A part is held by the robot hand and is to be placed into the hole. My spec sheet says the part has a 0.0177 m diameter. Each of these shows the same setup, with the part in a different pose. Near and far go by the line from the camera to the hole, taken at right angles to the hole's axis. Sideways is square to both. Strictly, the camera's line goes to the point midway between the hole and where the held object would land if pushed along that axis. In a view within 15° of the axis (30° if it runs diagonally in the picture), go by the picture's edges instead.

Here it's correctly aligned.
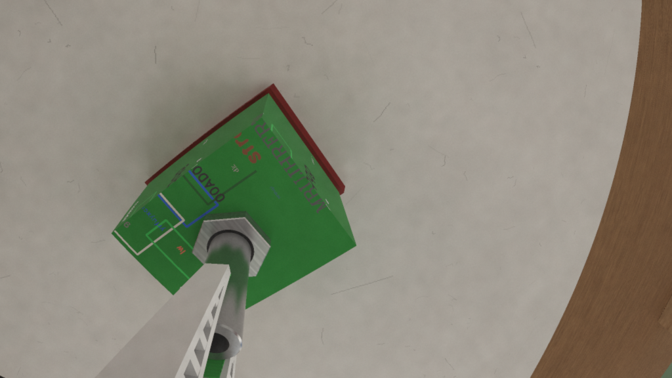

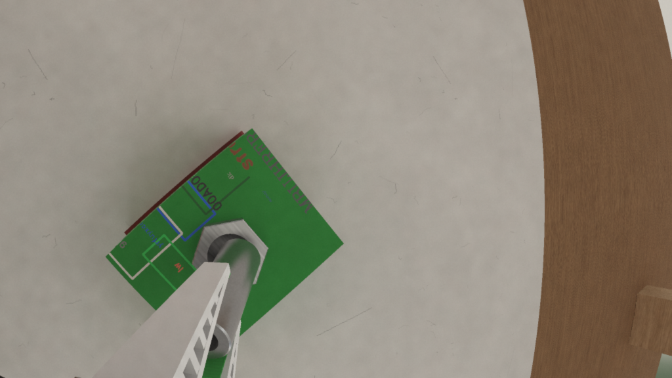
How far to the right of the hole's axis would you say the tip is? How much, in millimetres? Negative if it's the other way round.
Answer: 4
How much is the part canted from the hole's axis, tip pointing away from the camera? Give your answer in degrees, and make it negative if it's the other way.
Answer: -10
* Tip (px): [240, 257]
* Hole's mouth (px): [230, 256]
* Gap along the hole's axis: 4 mm

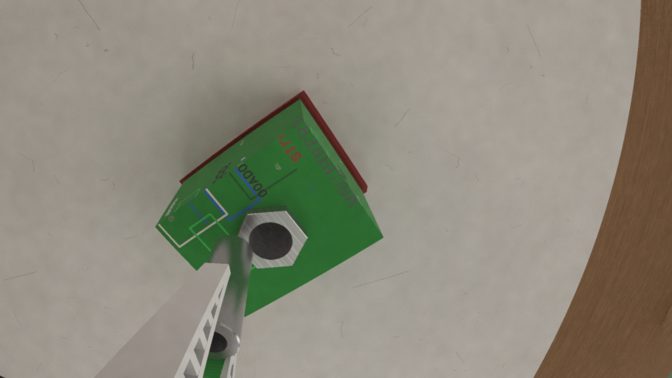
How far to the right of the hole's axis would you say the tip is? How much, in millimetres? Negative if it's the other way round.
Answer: -16
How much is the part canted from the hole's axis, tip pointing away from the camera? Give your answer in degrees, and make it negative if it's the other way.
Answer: 1
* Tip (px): [232, 253]
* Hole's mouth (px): [270, 241]
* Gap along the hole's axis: 15 mm

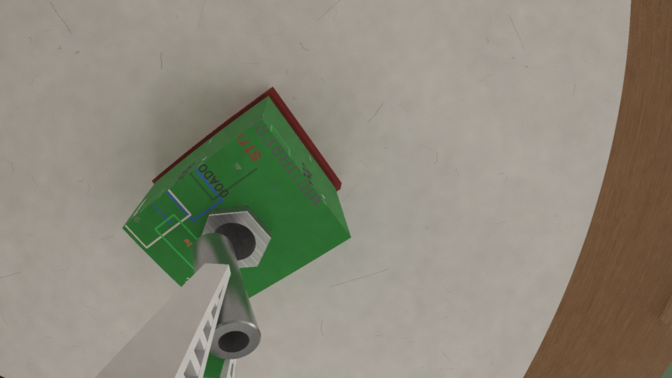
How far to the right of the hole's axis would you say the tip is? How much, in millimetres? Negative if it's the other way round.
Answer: -8
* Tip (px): [212, 251]
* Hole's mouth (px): [233, 242]
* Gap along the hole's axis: 13 mm

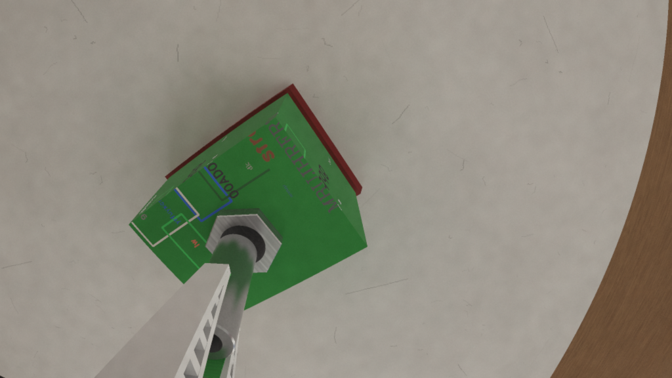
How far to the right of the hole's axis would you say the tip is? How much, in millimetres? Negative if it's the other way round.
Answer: -2
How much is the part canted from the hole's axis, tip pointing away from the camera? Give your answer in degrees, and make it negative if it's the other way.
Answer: 1
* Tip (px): [236, 252]
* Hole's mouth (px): [242, 245]
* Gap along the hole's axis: 5 mm

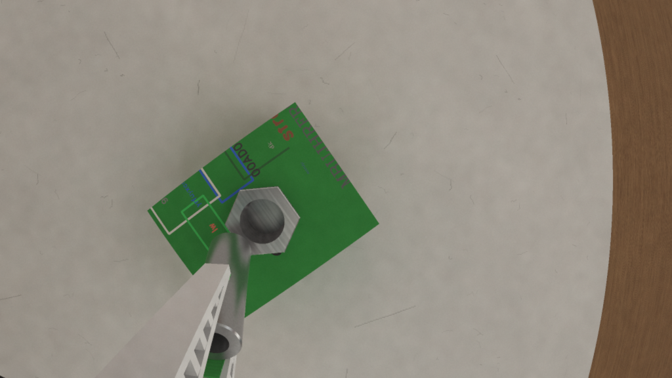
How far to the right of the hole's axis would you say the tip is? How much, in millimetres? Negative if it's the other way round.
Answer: -13
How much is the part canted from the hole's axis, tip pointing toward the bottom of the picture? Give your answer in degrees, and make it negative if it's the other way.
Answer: -22
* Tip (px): [230, 250]
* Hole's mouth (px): [262, 221]
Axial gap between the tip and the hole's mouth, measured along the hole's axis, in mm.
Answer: Hard to tell from nearly end-on: roughly 0 to 17 mm. A side view would help.

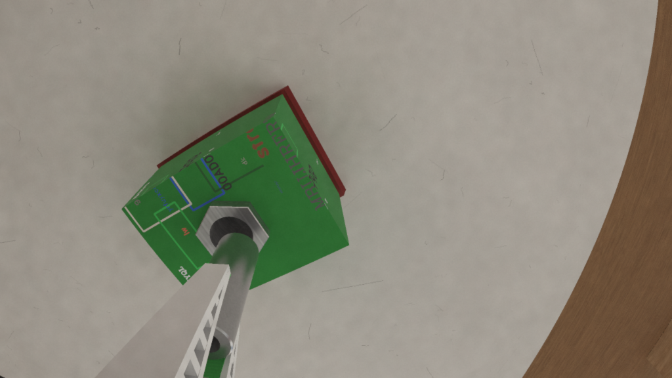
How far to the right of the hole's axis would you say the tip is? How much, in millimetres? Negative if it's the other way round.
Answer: 5
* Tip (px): [238, 250]
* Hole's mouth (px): [231, 236]
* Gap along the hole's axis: 12 mm
